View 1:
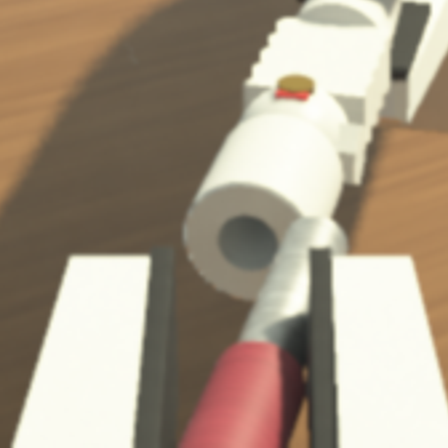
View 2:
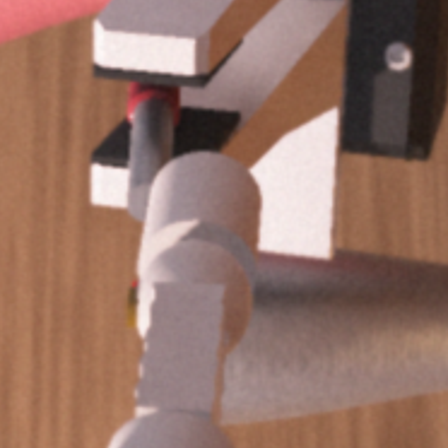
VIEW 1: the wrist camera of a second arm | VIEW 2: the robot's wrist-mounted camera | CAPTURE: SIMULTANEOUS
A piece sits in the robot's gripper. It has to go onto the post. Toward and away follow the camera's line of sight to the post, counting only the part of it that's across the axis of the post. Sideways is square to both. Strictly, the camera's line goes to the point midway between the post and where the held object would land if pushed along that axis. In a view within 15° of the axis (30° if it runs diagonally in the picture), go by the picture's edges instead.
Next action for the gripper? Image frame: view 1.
Tilt the piece's back end 4° farther from the camera, pivoting on its leading end. Move the piece 5.2 mm right and 9.0 mm closer to the camera. Then slide it straight on.
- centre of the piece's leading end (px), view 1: (248, 243)
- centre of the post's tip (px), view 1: (315, 245)
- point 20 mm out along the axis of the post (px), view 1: (355, 145)
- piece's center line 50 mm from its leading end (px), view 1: (350, 17)
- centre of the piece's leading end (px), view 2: (206, 198)
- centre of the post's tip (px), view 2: (148, 203)
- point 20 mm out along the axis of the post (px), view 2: (142, 305)
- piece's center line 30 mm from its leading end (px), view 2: (184, 377)
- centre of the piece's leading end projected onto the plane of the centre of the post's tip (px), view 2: (206, 143)
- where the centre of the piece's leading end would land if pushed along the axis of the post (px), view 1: (216, 307)

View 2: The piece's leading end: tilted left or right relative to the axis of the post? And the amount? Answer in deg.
right, 4°
